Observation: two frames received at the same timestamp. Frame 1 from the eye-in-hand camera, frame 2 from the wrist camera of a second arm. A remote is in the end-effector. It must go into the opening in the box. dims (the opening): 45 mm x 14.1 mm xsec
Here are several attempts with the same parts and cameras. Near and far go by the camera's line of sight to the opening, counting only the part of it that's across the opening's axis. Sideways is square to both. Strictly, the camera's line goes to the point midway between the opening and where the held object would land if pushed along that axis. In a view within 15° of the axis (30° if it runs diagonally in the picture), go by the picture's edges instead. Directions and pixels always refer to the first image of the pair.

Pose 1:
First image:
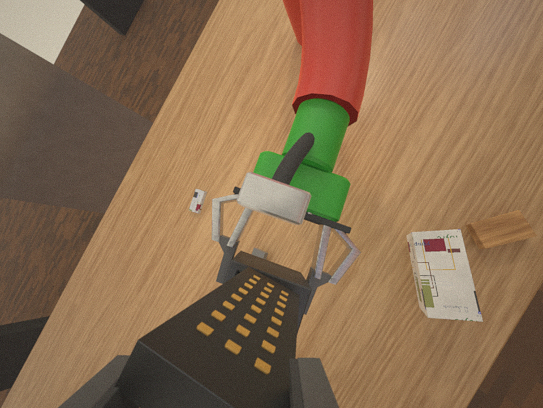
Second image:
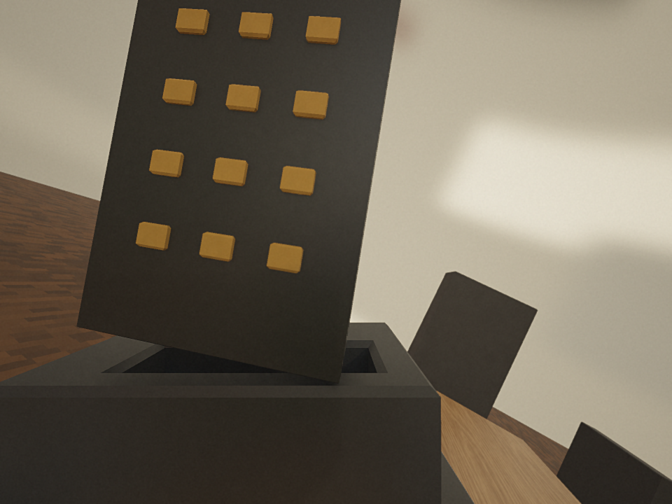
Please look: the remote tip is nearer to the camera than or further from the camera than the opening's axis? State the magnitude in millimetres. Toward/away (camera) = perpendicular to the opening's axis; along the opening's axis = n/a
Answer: nearer, 2.4 mm
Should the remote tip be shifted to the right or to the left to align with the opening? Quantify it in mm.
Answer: left, 6.4 mm
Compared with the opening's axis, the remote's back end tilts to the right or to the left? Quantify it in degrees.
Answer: left, 9 deg
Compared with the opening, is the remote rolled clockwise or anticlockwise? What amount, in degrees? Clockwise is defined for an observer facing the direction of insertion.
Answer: clockwise, 6 deg
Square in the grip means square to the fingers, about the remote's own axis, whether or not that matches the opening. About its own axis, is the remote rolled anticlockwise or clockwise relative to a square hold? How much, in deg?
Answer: clockwise, 26 deg
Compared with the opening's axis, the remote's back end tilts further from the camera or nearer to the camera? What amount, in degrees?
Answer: nearer, 2 deg
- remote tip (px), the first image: (269, 288)
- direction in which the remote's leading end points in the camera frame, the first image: [0.15, 0.13, 0.98]

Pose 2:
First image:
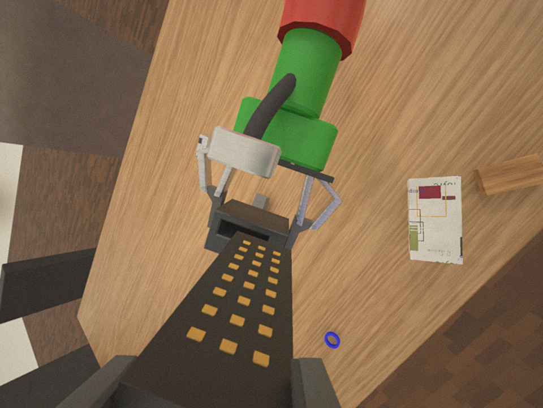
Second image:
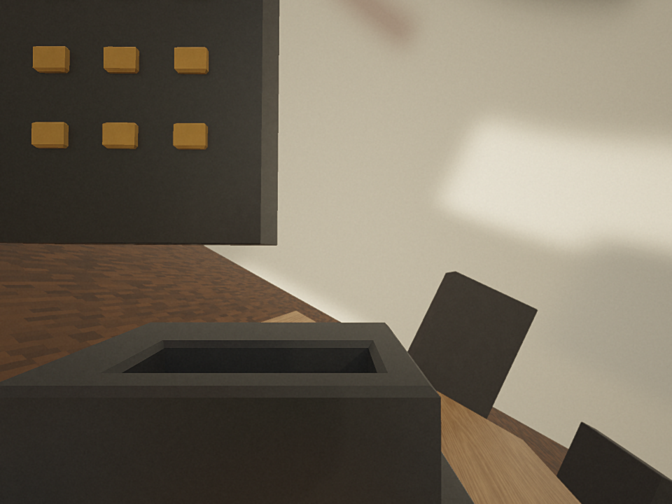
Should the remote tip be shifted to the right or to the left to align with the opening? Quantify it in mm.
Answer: left, 18.3 mm
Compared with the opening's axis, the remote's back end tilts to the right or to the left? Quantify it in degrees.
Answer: 0 deg
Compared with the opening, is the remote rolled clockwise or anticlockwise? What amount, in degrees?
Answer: 0 deg
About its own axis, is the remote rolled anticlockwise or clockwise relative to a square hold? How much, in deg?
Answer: clockwise, 19 deg
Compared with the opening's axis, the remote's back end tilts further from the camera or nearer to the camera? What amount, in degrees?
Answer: 0 deg
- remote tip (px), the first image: (261, 248)
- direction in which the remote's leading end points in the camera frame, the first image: [0.09, -0.16, 0.98]

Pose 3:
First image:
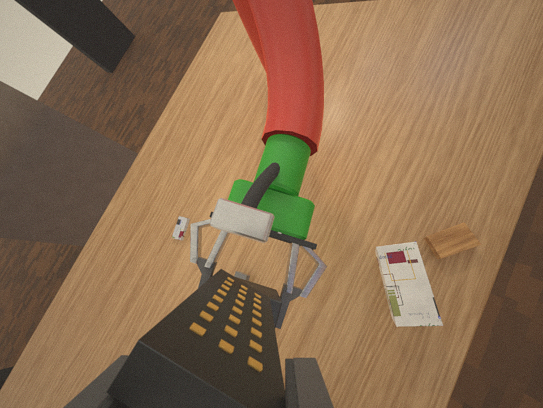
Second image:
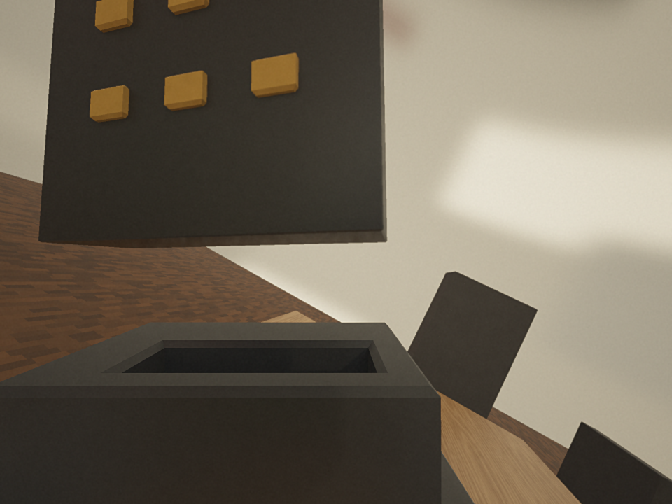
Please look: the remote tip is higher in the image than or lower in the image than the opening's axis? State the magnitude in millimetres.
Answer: higher, 15.7 mm
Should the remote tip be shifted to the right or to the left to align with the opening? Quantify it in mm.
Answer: left, 5.4 mm
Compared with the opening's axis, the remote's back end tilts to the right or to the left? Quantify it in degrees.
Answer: left, 1 deg
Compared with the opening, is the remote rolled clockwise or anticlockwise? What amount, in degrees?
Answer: clockwise, 13 deg
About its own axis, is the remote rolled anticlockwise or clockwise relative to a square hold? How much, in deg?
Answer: clockwise, 30 deg
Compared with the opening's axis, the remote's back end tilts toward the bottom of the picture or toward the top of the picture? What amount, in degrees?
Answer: down, 3 deg
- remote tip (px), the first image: (240, 290)
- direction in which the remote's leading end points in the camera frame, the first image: [-0.04, 0.16, 0.99]

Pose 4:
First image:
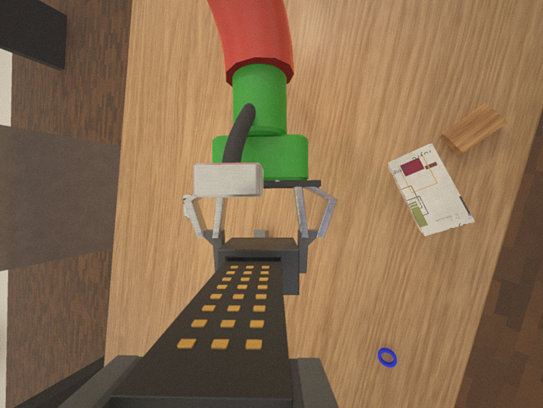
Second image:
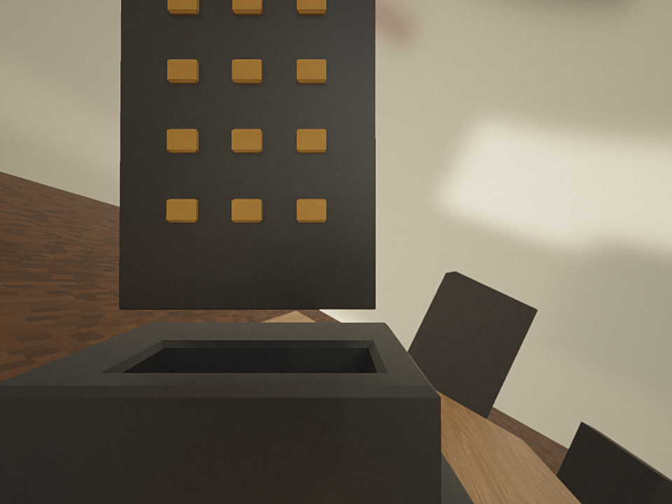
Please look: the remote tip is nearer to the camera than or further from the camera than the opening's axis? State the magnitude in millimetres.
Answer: 0.0 mm
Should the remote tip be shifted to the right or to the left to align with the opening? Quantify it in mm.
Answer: 0.0 mm
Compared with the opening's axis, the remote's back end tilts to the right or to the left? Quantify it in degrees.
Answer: 0 deg
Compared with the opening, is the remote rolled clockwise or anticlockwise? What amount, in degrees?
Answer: 0 deg
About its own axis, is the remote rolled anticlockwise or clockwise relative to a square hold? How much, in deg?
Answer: 0 deg
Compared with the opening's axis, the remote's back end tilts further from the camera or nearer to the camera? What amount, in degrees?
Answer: 0 deg
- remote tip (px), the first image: (252, 269)
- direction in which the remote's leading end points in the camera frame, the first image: [0.03, 0.00, 1.00]
